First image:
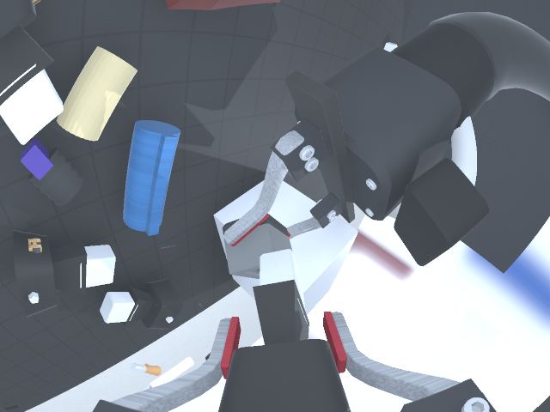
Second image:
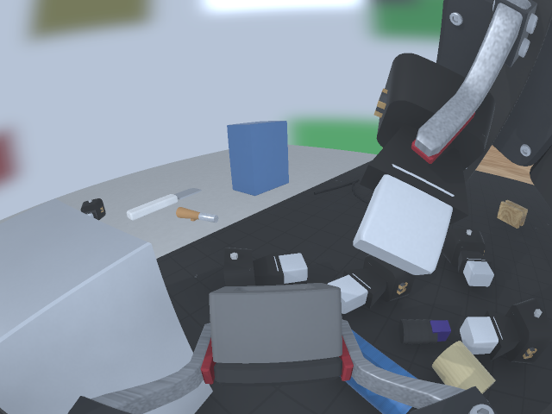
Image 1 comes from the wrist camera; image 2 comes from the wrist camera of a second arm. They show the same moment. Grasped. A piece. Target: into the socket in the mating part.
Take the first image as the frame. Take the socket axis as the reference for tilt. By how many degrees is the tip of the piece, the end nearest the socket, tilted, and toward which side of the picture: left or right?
8° to the right
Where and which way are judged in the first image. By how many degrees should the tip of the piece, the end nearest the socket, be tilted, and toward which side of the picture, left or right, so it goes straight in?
8° to the left
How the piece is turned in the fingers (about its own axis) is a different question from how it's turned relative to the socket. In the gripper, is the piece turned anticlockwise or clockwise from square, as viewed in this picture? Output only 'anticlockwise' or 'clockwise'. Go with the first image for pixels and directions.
anticlockwise
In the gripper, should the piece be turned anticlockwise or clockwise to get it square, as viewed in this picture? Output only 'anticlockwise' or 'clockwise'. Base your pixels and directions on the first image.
clockwise
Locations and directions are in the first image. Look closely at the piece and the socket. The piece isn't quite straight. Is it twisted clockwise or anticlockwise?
clockwise
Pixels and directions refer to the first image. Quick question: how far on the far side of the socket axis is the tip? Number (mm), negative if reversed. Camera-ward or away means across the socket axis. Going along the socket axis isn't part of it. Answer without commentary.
-30
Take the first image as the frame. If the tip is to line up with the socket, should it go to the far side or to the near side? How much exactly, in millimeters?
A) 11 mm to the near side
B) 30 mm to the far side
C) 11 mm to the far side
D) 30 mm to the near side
B
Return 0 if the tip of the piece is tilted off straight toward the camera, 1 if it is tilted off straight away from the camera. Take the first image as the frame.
1
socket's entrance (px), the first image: (265, 271)
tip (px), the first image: (281, 268)
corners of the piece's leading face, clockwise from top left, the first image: (260, 254), (291, 248), (300, 279), (274, 284)
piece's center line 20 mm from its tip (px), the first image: (285, 319)
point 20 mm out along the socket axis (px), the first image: (274, 313)
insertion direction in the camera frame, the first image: [-0.21, -0.88, 0.42]
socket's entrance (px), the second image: (274, 288)
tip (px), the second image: (391, 259)
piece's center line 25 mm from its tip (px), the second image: (421, 168)
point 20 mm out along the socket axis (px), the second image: (271, 214)
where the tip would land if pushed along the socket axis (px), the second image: (392, 283)
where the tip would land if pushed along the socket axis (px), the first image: (278, 253)
